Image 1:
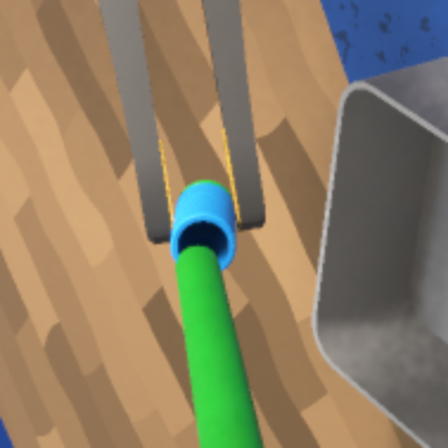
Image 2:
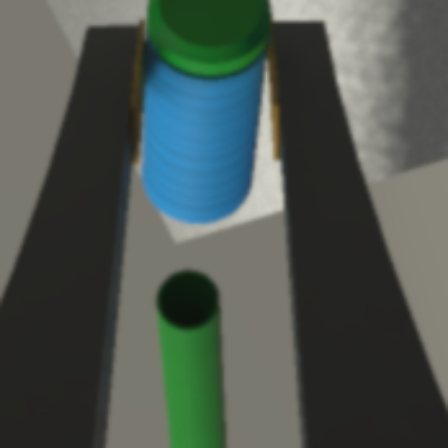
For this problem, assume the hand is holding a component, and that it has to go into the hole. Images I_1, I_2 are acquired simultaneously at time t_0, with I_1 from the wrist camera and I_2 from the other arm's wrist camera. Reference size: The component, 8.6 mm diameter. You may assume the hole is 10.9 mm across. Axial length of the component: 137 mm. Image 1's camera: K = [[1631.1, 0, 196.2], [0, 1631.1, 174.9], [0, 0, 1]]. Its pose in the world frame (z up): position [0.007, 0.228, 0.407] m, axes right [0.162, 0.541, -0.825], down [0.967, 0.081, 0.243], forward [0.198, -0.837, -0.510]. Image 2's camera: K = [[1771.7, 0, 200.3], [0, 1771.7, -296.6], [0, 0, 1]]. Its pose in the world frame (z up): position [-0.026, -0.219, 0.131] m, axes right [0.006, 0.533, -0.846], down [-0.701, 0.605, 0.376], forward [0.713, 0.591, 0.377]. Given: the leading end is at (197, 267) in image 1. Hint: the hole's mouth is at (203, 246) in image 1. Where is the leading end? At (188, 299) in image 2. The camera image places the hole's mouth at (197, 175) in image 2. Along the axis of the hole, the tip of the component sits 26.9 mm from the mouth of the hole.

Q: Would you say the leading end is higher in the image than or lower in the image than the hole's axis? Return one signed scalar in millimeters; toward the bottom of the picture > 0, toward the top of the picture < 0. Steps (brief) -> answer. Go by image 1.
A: Leading end at (197, 267), hole at (203, 246)
Gap along the axis ≈ 26.9 mm
Pushed straight in, it lands at (200, 234)
Its miss has a component of 12.0 px toward the top of the picture
Scale that way ≈ 4.65 px/mm
Offset = 12.0 / 4.65 = 2.6 mm
Answer: -2.6
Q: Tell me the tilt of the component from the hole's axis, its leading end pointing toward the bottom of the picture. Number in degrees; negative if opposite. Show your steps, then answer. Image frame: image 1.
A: Leading end at (197, 267)
50 mm back along its center line: (212, 346)
If it were straight, that would be at (191, 347)
The difference has a component of 0.3 px toward the top of the picture
At about 5.9 px/mm, that's 0.3 / 5.9 = 0.1 mm
Its rear end leans asin(0.1 / 50) = 0° that way
Answer: 0
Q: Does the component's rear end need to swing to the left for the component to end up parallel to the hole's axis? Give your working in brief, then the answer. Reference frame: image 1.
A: Leading end at (197, 267)
50 mm back along its center line: (212, 346)
If it were straight, that would be at (191, 347)
The difference has a component of 21.5 px to the right
At about 6.16 px/mm, that's 21.5 / 6.16 = 3.5 mm
Its rear end leans asin(3.5 / 50) = 4° that way, so its leading end points to the left
Answer: yes
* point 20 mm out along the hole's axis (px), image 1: (201, 271)
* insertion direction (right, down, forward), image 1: [0.02, -0.20, 0.98]
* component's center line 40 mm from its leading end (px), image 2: (197, 425)
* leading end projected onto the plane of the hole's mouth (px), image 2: (195, 194)
